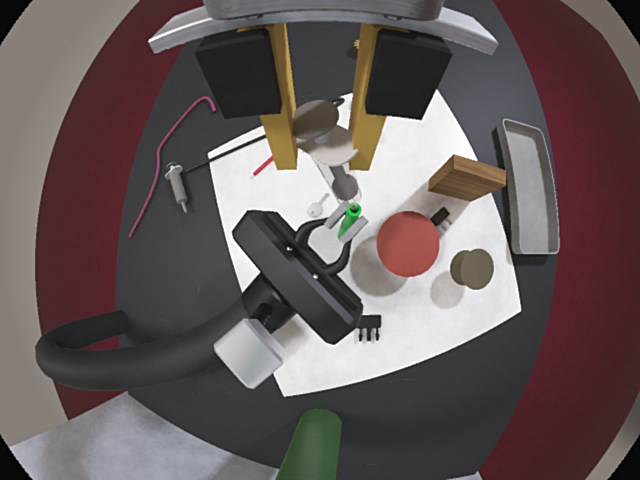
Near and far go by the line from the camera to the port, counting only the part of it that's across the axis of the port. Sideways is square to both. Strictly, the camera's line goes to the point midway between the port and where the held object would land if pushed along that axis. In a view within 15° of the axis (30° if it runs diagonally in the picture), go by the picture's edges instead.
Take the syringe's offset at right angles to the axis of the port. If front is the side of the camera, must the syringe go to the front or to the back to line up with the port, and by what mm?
To the back, 1.5 mm.
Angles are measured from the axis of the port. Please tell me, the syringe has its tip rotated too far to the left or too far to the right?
Too far to the right.
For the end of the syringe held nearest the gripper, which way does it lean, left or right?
left
